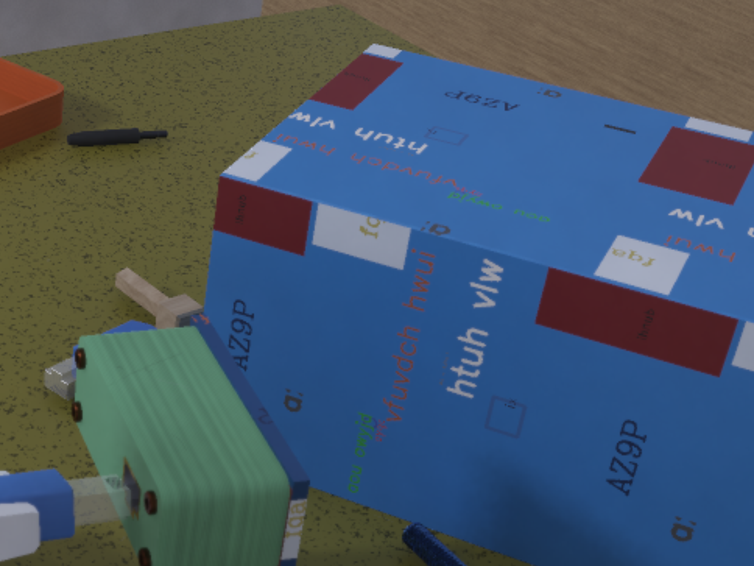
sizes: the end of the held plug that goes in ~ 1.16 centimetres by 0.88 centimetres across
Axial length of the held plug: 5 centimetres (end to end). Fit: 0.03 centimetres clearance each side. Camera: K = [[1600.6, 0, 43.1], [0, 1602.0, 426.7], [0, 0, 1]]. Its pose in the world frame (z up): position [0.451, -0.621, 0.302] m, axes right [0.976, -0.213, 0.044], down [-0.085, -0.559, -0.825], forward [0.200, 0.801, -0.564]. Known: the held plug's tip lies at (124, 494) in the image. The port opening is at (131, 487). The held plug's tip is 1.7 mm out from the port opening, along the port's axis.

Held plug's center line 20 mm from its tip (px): (45, 505)
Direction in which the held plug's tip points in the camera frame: [0.96, -0.11, 0.25]
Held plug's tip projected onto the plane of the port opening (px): (131, 493)

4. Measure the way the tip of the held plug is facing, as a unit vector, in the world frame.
[1.00, 0.06, 0.00]

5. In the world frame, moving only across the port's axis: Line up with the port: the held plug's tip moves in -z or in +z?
+z

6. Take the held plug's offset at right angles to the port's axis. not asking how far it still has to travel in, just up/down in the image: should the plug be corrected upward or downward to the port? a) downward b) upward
b

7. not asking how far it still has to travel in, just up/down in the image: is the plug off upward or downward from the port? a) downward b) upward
a

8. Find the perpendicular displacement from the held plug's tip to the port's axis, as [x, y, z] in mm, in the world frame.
[0.0, 0.3, 1.6]

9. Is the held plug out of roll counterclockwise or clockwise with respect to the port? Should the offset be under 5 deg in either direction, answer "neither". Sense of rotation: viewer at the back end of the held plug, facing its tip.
Counterclockwise
